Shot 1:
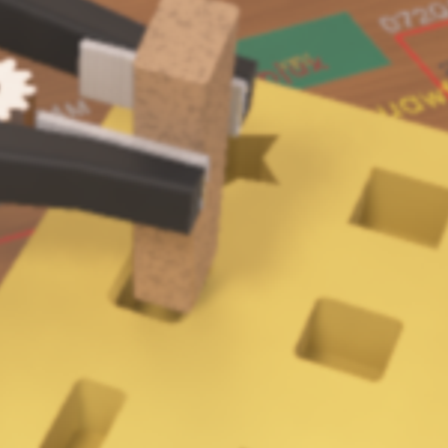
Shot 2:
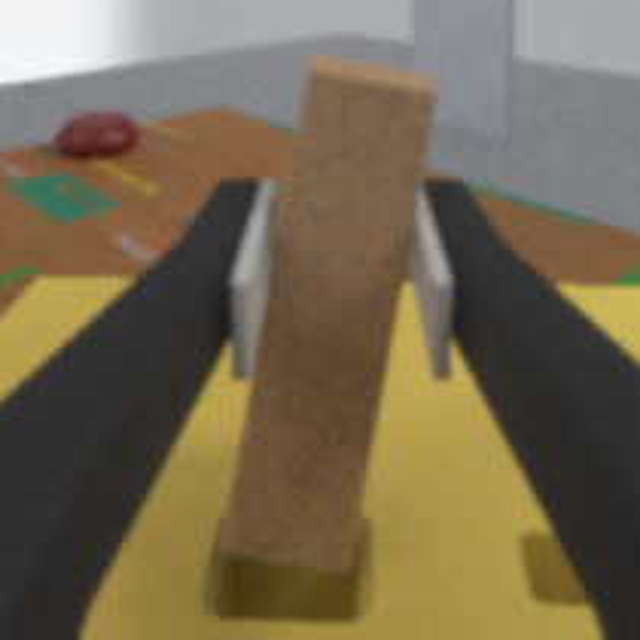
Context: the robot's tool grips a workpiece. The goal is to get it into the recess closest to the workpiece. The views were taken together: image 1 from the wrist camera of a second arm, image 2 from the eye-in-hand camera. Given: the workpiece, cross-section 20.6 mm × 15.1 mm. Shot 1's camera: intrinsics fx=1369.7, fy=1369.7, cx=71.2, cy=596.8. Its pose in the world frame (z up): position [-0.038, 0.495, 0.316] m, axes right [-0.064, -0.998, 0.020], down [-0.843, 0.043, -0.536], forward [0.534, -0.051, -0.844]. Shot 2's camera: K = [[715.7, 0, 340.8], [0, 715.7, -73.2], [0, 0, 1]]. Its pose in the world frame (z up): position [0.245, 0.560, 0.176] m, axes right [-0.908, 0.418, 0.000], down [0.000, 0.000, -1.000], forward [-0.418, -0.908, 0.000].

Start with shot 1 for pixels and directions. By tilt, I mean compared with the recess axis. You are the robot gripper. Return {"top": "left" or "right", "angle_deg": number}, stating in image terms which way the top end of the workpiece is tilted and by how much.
{"top": "left", "angle_deg": 2.4}

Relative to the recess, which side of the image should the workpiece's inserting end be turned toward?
Left

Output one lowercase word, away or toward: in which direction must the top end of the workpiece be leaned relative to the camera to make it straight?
away

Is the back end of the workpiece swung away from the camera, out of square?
No

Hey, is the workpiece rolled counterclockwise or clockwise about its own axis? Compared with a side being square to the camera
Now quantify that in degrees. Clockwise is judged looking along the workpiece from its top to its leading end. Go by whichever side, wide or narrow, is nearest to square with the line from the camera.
17.1 degrees clockwise
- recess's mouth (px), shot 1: (161, 279)
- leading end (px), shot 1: (175, 271)
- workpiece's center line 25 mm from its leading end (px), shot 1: (178, 205)
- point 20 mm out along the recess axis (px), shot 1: (167, 216)
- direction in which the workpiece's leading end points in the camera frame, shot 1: [0.04, 0.38, 0.92]
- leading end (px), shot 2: (288, 523)
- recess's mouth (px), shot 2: (290, 559)
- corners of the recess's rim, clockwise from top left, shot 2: (231, 514), (360, 518), (359, 611), (210, 606)
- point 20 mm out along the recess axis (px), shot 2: (290, 434)
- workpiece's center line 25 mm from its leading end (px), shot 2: (316, 373)
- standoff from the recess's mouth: 3.1 mm
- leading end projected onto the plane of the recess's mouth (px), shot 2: (288, 541)
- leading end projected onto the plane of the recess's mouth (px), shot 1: (174, 281)

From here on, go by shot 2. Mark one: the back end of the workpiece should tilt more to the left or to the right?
left

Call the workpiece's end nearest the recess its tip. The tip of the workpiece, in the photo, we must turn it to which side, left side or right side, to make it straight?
right
